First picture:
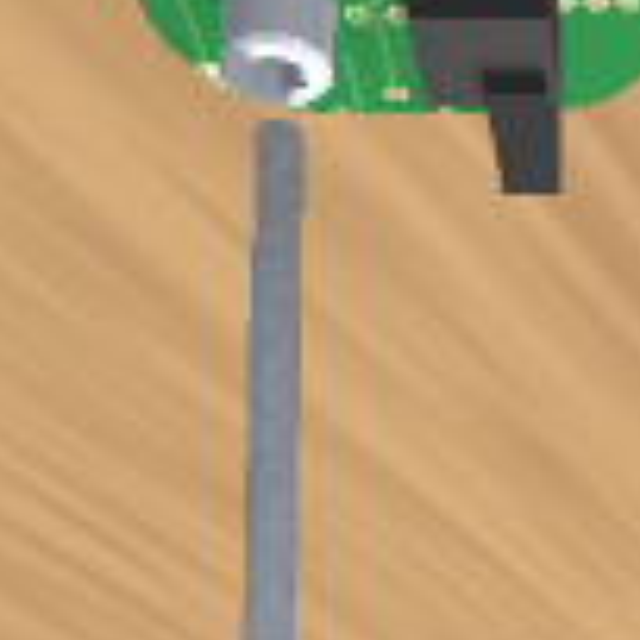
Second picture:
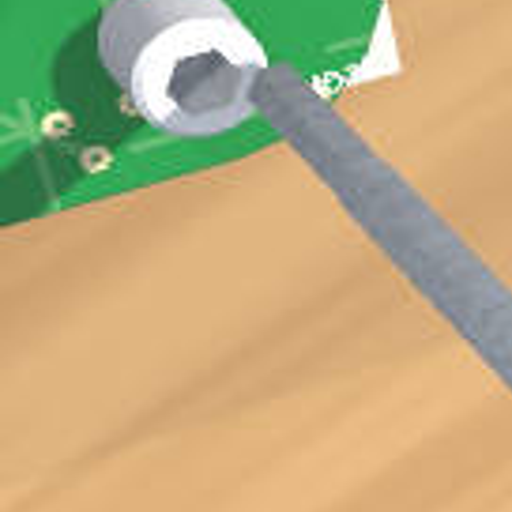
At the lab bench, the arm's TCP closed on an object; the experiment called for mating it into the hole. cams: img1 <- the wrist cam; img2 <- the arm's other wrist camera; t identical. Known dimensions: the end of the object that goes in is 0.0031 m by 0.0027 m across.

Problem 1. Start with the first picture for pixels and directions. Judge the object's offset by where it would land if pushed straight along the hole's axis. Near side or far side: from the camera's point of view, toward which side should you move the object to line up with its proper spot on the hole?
Near side

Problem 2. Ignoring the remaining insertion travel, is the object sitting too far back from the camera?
Yes.

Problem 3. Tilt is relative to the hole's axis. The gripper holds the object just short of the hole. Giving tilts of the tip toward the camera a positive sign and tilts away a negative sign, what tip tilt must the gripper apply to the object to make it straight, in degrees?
-2°

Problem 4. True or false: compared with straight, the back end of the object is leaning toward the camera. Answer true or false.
false

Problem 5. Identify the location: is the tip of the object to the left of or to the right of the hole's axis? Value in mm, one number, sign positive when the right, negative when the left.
0.4
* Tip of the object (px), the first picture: [279, 130]
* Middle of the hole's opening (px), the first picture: [275, 76]
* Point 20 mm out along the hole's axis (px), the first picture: [264, 406]
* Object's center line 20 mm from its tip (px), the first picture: [272, 460]
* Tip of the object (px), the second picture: [274, 87]
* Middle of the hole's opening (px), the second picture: [203, 83]
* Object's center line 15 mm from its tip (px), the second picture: [417, 239]
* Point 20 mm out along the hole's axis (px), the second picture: [377, 296]
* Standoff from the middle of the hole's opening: 1.5 mm
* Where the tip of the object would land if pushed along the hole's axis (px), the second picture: [262, 72]
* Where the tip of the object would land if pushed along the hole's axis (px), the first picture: [280, 105]
